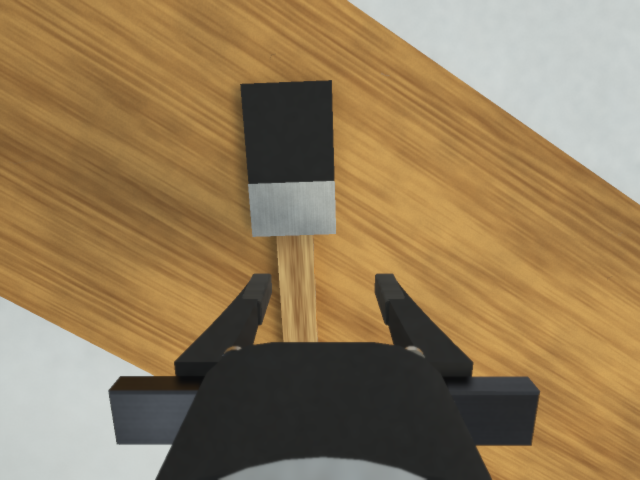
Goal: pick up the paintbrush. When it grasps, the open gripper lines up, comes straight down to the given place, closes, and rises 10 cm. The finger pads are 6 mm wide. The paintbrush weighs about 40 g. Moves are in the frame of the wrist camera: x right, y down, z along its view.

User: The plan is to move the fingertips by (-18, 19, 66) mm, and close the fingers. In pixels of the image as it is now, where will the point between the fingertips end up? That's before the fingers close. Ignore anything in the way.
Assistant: (289, 306)

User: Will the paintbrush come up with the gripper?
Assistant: Yes
